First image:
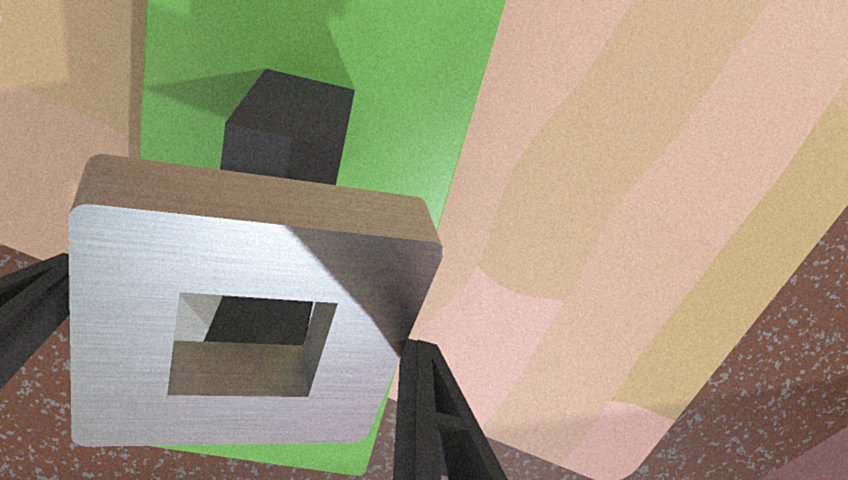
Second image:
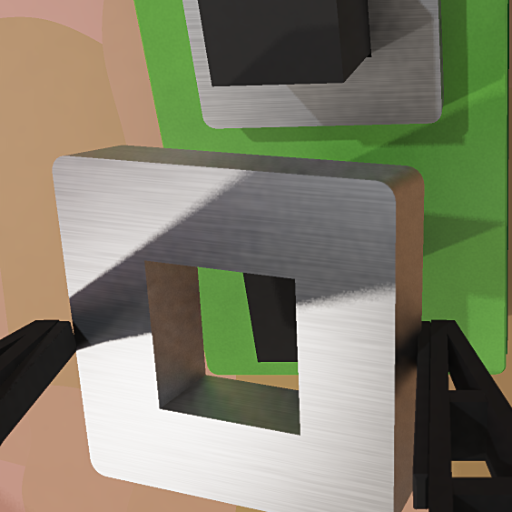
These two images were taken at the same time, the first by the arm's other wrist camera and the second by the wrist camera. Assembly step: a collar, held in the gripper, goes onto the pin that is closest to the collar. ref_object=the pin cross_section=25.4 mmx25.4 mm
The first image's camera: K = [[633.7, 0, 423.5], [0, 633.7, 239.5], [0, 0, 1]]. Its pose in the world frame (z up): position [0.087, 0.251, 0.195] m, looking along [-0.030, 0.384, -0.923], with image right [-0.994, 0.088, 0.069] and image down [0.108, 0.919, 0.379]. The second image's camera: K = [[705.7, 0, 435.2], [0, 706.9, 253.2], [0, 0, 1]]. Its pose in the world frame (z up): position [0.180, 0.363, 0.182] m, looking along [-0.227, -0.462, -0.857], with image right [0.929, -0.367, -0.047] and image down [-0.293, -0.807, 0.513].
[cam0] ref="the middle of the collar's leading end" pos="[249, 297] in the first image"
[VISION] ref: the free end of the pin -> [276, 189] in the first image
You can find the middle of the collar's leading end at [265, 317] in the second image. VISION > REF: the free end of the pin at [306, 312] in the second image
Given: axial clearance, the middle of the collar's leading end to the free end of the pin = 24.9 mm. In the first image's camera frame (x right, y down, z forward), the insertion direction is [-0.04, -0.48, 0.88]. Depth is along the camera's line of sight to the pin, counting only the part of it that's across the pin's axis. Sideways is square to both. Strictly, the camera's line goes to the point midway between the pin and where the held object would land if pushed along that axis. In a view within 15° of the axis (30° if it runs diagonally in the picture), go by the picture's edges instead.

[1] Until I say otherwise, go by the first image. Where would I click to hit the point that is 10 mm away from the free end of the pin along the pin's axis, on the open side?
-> [268, 208]
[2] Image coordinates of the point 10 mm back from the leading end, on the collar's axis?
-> [250, 334]
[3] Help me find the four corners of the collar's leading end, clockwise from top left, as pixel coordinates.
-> [85, 150], [430, 197], [355, 393], [84, 389]
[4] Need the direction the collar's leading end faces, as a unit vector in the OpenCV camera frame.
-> [-0.22, -0.63, 0.75]
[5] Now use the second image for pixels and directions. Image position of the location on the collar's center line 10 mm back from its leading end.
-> [235, 339]
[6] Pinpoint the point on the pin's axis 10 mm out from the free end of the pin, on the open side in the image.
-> [296, 336]
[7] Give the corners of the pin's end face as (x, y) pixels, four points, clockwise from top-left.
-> [240, 260], [359, 258], [368, 361], [257, 362]
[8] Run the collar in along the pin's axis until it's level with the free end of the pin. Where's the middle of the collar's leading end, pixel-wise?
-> [297, 259]
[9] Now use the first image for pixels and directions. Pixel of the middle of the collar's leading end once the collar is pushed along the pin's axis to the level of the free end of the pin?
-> [270, 238]
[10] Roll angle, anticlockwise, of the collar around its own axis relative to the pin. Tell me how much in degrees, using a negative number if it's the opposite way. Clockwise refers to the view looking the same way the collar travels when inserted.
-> -2.2
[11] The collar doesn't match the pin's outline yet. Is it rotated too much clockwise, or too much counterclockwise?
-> It's rotated too much clockwise.
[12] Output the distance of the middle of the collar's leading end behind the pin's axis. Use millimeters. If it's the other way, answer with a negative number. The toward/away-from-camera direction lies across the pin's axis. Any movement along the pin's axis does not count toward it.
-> 12.5
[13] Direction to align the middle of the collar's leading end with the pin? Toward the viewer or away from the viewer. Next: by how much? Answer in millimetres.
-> Toward, 12.5 mm
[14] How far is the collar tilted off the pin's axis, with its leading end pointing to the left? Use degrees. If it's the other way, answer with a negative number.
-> 14.2
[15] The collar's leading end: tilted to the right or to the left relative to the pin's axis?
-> Left
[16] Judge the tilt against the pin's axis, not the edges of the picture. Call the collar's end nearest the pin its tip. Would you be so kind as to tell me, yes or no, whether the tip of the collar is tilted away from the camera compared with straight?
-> No
